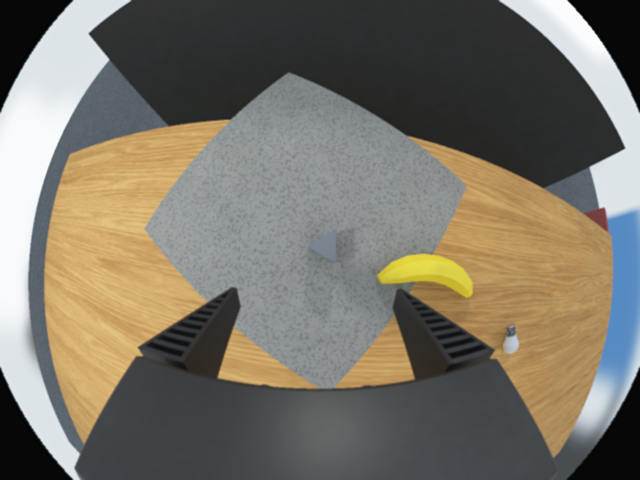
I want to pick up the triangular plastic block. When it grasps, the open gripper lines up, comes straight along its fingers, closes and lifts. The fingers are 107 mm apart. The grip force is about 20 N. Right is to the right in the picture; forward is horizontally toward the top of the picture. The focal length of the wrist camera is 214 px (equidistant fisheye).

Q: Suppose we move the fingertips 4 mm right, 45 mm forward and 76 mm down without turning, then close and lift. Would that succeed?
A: Yes.
